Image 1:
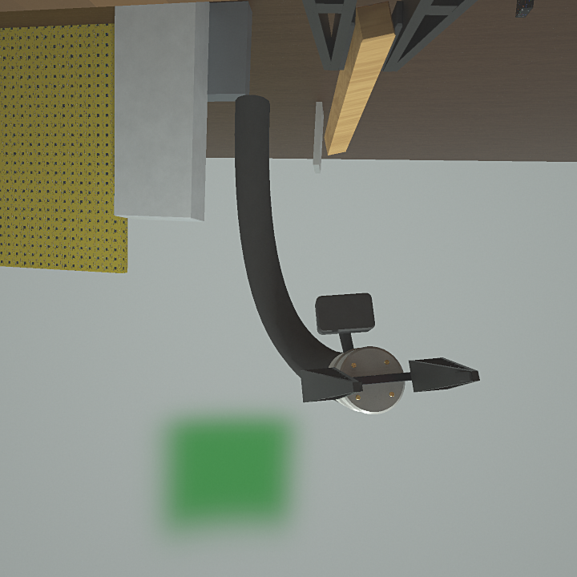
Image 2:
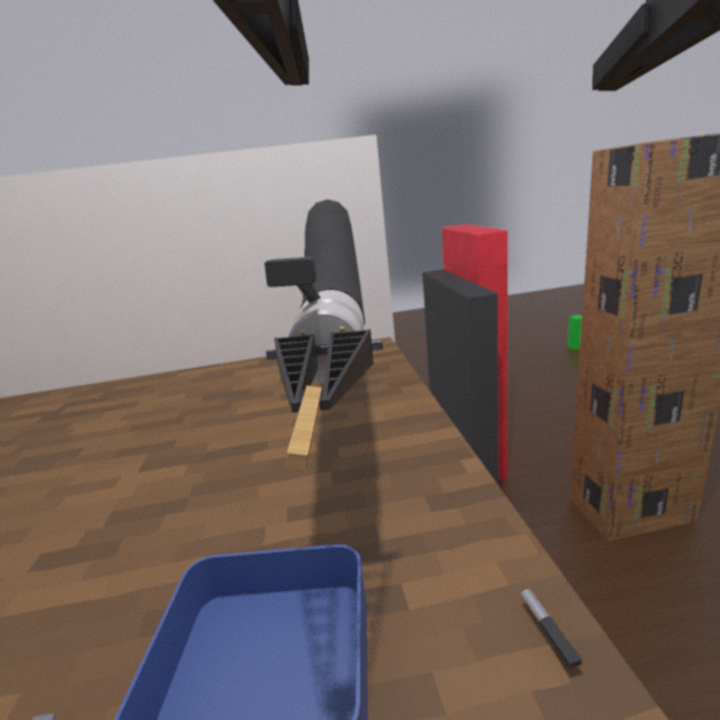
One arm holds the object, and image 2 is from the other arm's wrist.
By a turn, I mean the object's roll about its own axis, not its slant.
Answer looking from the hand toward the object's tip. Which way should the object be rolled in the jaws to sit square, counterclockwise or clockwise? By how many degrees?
clockwise, 13 degrees
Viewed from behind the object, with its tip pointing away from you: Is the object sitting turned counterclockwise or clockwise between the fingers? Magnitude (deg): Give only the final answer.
counterclockwise, 13 degrees
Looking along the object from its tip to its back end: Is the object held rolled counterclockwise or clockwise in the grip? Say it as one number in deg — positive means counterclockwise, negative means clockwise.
-13
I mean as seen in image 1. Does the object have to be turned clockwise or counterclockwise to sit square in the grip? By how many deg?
clockwise, 13 degrees
